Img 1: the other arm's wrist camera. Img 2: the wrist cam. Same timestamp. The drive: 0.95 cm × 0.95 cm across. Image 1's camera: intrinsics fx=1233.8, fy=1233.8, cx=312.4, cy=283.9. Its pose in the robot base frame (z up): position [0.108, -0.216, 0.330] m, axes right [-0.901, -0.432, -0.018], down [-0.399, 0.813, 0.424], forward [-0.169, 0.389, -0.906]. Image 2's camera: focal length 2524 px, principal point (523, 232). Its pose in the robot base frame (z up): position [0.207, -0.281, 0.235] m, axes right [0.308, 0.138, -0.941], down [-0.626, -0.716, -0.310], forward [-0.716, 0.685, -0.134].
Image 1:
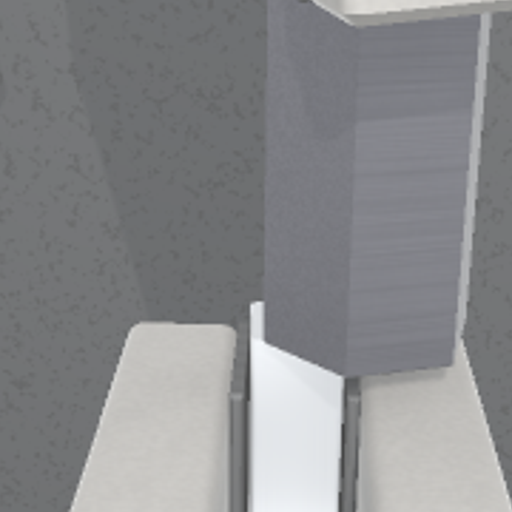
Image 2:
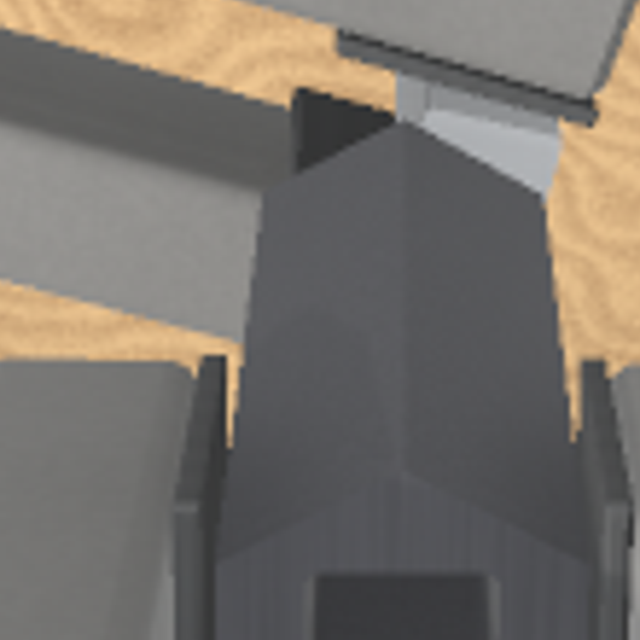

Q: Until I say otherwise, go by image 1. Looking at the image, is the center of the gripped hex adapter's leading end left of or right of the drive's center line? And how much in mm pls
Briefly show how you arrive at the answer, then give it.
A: Leading end at (366, 333), drive at (297, 320)
Gap along the axis ≈ 0.2 mm
Pushed straight on, it lands at (366, 334)
Its miss has a component of 69.9 px right
Scale that way ≈ 9.73 px/mm
Offset = 69.9 / 9.73 = 7.2 mm
=> 7.2 mm right

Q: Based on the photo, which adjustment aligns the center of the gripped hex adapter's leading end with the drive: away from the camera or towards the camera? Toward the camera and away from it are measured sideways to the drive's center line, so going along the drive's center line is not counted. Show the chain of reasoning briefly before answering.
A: Image 1: leading end at (366, 333), drive at (297, 320)
Image 2: leading end at (402, 265), drive at (478, 186)
Let g be the gap along the axis, d the offset away from image 1's camera, and s the offset to the right in image 1
s ≈ 7.2 mm
In image 1 it looks -1.1 mm out along the axis: 0.91 g + 0.41 d - 0.01 s = -1.1
In image 2 it looks -5.5 mm across the axis (right is positive): 0.92 d - 0.4 s = -5.5
Solving: g = 0.2 mm, d = -2.8 mm
=> away

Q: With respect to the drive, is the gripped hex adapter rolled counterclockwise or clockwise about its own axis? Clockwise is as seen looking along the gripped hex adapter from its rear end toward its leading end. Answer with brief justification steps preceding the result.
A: Across its leading end, its midline runs from (269, 343) to (459, 323)
Matched to the drive, that would run from (265, 333) to (466, 332)
So it's rolled about 13° counterclockwise
=> counterclockwise
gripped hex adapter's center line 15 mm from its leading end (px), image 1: (373, 192)
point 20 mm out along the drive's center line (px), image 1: (301, 133)
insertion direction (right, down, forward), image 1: [-0.03, 0.92, 0.38]
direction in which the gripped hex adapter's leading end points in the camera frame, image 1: [-0.03, 0.92, 0.38]
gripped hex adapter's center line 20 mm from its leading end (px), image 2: (402, 404)
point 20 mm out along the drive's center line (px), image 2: (487, 317)
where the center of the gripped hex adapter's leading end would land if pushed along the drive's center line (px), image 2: (402, 264)
